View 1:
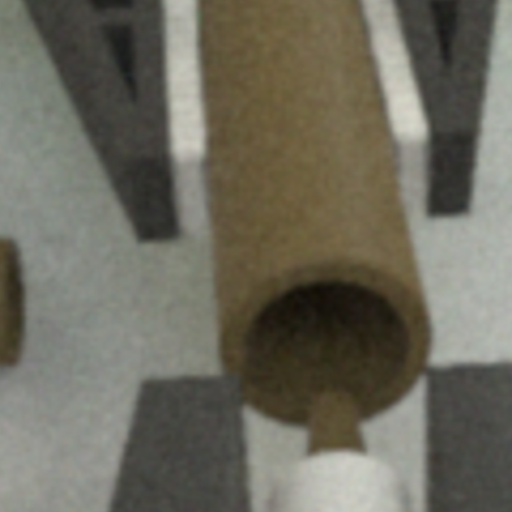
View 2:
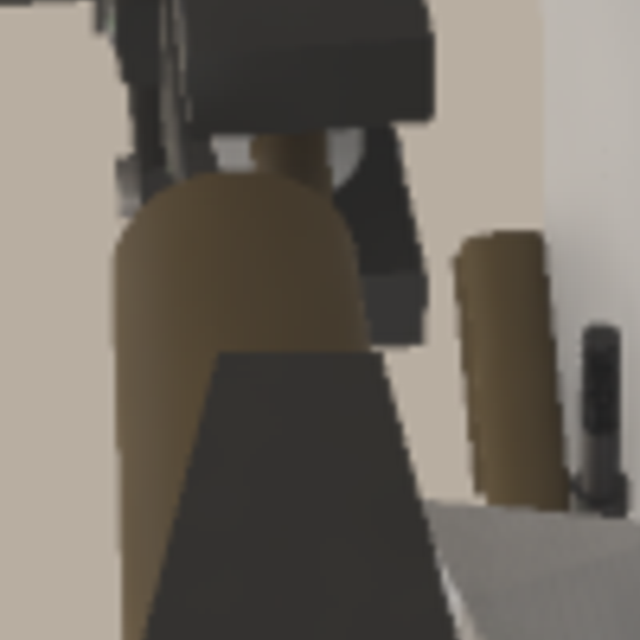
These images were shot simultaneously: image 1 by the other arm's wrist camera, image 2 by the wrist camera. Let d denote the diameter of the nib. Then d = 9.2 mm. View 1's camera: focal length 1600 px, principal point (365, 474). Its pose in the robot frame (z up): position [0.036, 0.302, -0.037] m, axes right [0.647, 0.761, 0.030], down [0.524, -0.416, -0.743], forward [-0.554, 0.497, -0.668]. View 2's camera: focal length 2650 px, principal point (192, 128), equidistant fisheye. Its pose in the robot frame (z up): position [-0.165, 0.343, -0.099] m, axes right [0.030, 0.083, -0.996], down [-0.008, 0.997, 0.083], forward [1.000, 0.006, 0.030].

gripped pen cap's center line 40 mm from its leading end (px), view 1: (283, 50)

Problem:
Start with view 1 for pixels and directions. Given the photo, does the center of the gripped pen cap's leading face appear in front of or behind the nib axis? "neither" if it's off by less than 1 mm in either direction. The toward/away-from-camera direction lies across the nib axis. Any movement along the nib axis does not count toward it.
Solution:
in front

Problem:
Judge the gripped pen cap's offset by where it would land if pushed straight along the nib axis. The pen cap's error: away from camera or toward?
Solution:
Toward the camera.
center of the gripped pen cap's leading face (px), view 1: (326, 349)
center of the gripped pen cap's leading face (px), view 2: (233, 266)
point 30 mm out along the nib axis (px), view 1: (322, 173)
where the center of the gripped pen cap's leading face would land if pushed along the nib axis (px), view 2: (233, 260)
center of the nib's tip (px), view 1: (334, 408)

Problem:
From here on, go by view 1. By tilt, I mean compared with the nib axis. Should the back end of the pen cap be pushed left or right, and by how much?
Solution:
Right, 3°

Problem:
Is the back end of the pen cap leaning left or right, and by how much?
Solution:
Left, 3°

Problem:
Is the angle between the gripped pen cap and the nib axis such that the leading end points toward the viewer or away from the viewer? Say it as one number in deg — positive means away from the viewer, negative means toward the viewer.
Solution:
2

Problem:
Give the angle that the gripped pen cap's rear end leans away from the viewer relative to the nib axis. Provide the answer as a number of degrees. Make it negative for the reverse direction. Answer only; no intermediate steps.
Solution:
-2
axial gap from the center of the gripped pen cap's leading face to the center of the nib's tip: 0.5 mm
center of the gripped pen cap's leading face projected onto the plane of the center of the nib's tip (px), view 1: (326, 354)
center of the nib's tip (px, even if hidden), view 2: (308, 258)

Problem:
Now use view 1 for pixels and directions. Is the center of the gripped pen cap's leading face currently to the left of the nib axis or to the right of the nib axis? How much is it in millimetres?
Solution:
left, 0.3 mm

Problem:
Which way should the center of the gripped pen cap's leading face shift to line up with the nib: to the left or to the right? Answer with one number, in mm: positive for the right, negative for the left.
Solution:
0.3
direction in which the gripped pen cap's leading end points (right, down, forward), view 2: [-0.04, -0.57, 0.82]
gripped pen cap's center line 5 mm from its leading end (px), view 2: (239, 325)

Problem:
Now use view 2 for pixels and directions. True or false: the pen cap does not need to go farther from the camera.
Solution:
False

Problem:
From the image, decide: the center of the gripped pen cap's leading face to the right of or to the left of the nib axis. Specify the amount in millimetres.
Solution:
left, 4.0 mm

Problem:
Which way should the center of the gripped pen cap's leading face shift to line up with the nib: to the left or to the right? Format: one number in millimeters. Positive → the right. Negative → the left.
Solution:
4.0
